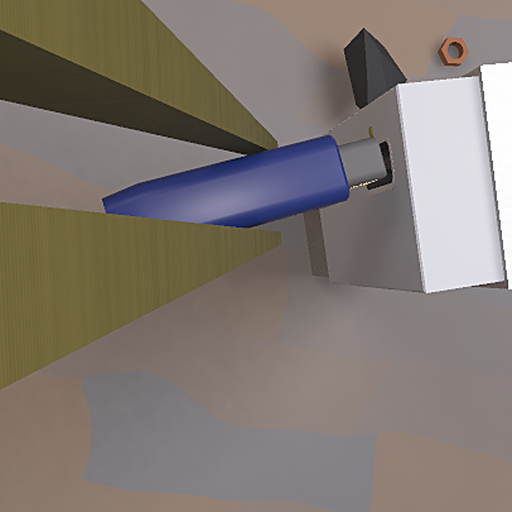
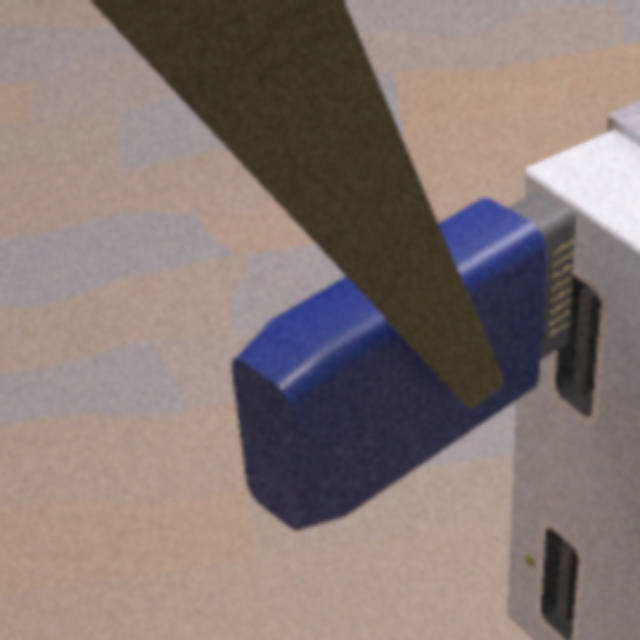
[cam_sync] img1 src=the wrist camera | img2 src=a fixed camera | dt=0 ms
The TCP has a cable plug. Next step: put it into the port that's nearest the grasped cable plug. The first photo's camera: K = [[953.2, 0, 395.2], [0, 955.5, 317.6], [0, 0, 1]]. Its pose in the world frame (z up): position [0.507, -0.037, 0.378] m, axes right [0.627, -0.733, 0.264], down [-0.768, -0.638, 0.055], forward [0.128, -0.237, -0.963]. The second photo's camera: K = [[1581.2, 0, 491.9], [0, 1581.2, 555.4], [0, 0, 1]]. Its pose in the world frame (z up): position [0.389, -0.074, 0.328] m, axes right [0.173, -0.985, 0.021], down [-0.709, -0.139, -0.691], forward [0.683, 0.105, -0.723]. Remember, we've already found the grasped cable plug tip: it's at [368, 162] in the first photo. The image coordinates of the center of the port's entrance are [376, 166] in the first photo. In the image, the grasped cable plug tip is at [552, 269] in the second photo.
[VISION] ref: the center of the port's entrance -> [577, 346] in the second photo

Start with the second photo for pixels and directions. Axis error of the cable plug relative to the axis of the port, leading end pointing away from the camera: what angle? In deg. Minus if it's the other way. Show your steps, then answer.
If it were straight, the cable plug would be seen about 57° from end-on
It's seen about 52° from end-on
Its tail end leans 57 - 52 = 5° closer to the camera, so its leading end points farther from the camera
Answer: 5
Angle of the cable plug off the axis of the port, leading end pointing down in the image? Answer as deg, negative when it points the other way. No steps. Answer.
-5
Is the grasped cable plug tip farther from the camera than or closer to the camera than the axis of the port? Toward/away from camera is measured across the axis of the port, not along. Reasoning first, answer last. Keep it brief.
The second photo: leading end at [552, 269], port at [577, 346]
The first photo: leading end at [368, 162], port at [376, 166]
Let g be the gap along the axis, d the offset away from the second photo's camera, and s the offset downward in the second photo
s ≈ -10.0 mm
In the second photo it looks -1.4 mm out along the axis: 0.84 g + 0.54 d + 0.02 s = -1.4
In the first photo it looks -1.0 mm across the axis (down is positive): -0.64 d + 0.77 s = -1.0
Solving: g = 5.3 mm, d = -10.5 mm
Answer: closer
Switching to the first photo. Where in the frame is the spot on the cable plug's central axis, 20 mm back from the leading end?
[259, 190]
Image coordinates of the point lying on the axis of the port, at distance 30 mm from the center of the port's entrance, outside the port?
[221, 185]
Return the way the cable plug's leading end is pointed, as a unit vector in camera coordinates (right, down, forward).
[0.93, -0.28, 0.24]
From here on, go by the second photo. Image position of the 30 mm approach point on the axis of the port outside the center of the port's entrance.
[390, 440]
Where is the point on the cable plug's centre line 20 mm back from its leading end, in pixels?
[435, 342]
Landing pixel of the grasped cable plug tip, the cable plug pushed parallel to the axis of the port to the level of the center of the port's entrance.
[584, 253]
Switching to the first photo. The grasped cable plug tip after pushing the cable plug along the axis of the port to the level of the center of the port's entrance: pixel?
[396, 158]
